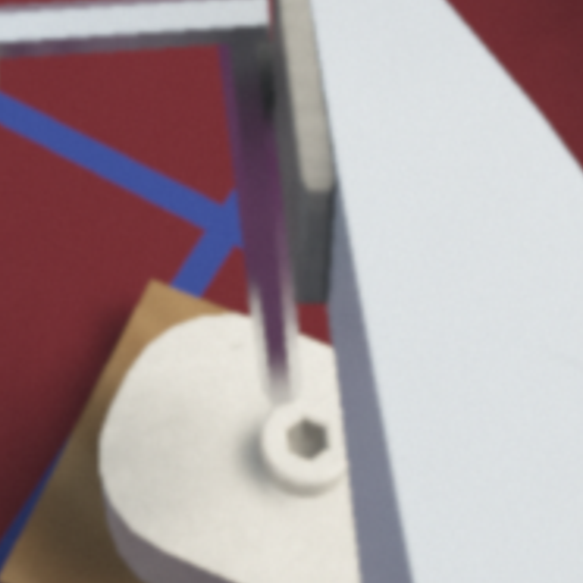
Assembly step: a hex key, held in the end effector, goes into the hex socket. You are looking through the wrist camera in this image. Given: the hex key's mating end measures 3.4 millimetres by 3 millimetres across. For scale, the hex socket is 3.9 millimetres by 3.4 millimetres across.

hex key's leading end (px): (281, 390)
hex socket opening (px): (306, 438)
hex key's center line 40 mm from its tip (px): (248, 83)
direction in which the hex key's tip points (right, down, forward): [0.11, 0.67, 0.74]
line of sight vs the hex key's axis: 29.8°
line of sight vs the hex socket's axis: 23.1°
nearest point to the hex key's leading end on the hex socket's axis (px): (309, 391)
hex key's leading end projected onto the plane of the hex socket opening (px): (279, 437)
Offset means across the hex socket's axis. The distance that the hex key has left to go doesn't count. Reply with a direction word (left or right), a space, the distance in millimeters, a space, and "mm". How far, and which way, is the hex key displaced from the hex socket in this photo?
left 2.2 mm
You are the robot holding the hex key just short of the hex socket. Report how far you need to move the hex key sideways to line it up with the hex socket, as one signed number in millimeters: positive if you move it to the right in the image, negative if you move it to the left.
+2.2 mm
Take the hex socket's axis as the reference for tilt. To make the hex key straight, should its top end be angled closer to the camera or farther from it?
It should be angled closer to the camera.
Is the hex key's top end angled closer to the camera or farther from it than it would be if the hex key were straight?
It's angled farther from the camera.
